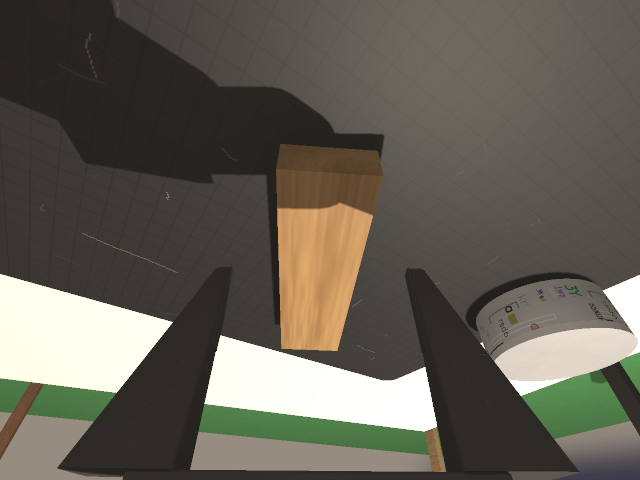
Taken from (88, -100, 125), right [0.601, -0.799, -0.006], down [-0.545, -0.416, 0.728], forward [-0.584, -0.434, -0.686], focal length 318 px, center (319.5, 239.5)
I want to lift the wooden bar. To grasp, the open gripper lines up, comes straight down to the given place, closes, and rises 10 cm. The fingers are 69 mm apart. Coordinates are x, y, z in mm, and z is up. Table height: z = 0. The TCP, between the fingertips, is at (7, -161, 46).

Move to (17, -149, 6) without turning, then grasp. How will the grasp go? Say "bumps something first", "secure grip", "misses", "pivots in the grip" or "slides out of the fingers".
secure grip
